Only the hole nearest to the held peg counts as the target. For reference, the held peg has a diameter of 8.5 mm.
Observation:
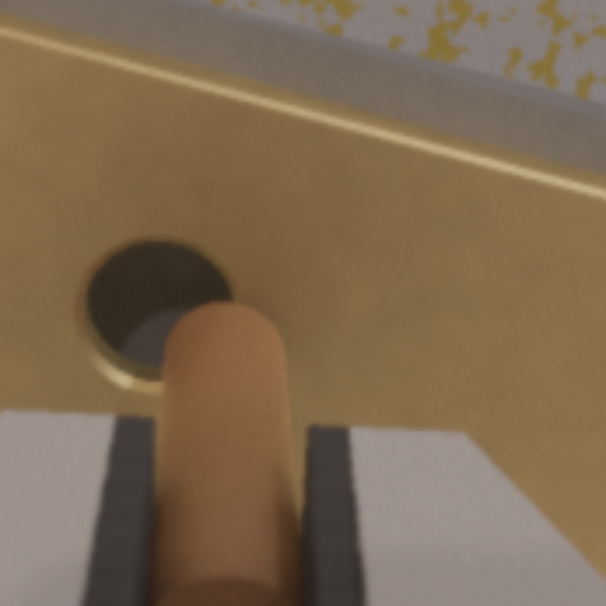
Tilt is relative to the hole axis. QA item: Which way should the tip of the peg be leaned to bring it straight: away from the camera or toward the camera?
The tip should be leaned 3.3° away from the camera.
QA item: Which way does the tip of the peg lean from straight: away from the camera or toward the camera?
The tip leans 3.3° toward the camera.
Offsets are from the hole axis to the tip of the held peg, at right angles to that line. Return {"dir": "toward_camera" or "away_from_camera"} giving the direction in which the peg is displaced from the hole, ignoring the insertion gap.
{"dir": "away_from_camera"}
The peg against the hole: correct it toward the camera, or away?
toward the camera
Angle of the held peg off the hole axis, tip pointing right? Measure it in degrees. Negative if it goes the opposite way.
-0.9
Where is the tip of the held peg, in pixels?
[224, 357]
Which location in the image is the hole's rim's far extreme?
[153, 385]
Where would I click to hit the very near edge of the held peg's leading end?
[229, 302]
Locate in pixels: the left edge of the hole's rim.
[82, 310]
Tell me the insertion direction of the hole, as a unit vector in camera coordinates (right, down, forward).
[0.05, -0.30, 0.95]
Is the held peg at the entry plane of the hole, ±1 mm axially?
Yes
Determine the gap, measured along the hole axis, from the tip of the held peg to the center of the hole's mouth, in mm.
0.8
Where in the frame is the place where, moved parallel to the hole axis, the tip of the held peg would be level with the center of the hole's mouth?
[224, 352]
